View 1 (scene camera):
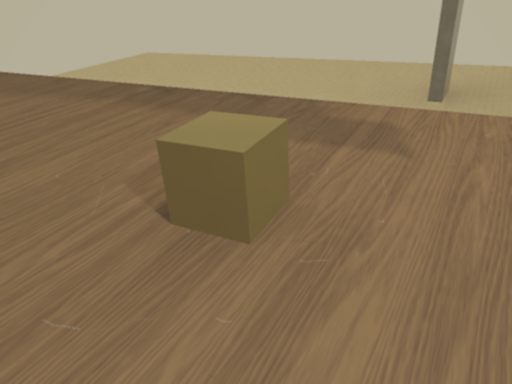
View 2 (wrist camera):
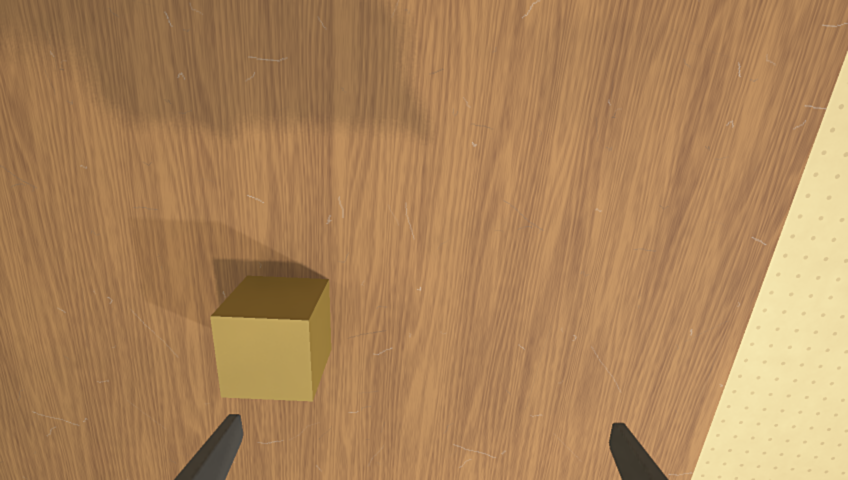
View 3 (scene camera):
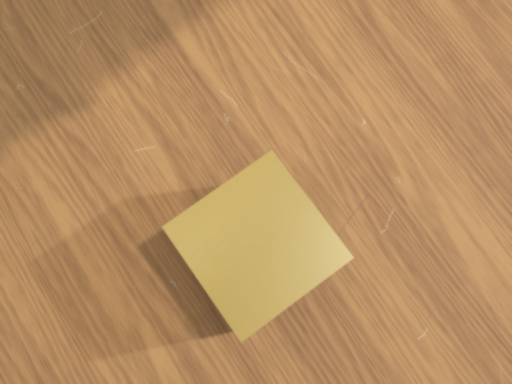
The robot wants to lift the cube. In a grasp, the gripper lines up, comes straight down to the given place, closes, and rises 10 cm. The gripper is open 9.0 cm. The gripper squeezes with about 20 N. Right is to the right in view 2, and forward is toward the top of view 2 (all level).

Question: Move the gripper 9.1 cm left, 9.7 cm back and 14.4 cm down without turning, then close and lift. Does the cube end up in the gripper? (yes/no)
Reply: no
